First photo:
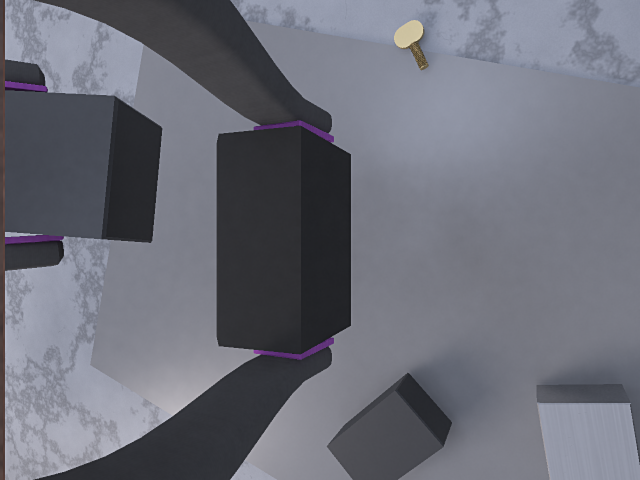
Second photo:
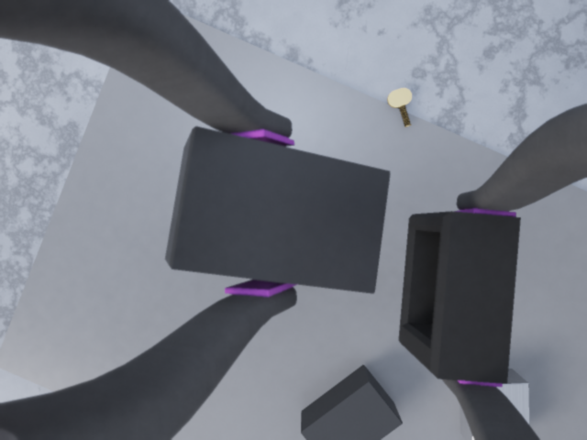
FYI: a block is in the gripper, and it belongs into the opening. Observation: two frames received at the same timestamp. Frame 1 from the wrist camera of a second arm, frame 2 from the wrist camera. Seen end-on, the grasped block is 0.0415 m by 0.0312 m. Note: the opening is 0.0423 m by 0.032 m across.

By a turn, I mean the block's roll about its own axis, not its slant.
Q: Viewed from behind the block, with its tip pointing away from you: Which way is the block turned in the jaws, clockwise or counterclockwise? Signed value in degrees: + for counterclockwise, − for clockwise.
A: 2
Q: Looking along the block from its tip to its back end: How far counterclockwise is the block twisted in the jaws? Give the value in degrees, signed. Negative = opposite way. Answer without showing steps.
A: -2
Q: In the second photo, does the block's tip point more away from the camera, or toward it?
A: Away
